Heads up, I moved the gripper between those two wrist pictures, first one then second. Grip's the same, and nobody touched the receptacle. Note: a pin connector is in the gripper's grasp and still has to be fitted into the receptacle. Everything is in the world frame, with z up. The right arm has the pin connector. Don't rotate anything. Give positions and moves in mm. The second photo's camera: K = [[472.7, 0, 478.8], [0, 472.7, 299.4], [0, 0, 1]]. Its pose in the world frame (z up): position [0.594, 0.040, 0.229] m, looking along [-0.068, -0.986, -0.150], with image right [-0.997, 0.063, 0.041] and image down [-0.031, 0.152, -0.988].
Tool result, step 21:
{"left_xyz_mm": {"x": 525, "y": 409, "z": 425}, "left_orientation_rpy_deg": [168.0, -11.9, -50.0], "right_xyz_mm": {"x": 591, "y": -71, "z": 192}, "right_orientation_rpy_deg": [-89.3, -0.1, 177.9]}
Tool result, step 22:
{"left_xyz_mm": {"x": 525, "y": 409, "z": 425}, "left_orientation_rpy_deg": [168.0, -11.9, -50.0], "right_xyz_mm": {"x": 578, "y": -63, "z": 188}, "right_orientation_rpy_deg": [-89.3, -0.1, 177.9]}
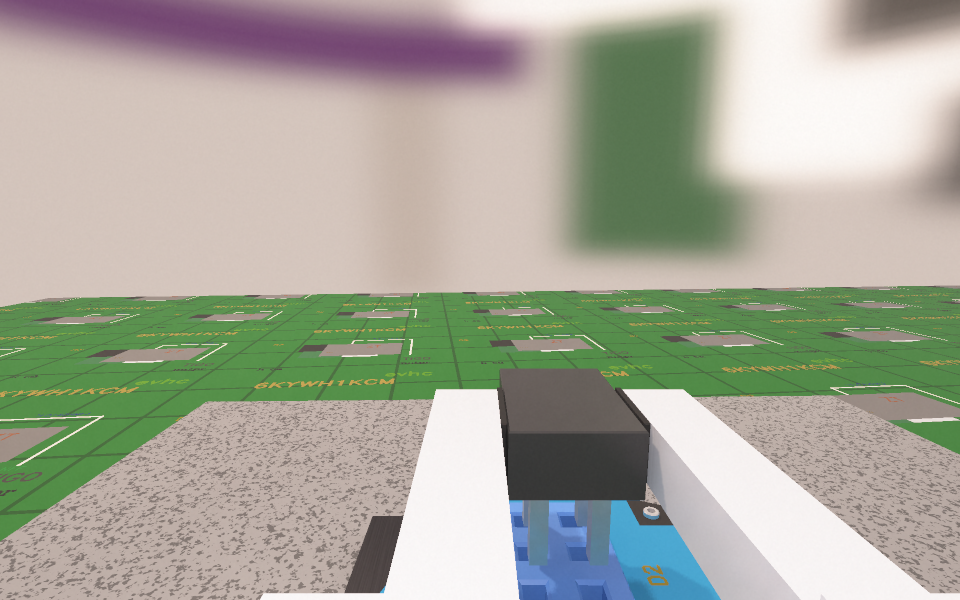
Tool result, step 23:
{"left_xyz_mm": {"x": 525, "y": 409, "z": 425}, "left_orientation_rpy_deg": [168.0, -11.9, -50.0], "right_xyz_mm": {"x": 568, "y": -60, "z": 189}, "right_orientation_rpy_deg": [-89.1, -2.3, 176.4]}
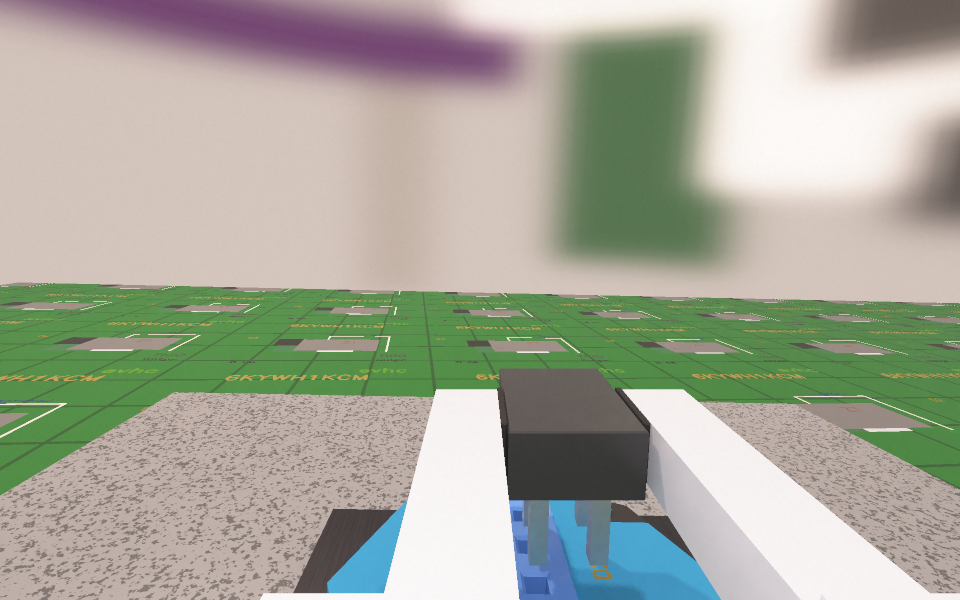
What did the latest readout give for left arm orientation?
[168.0, -11.9, -50.0]
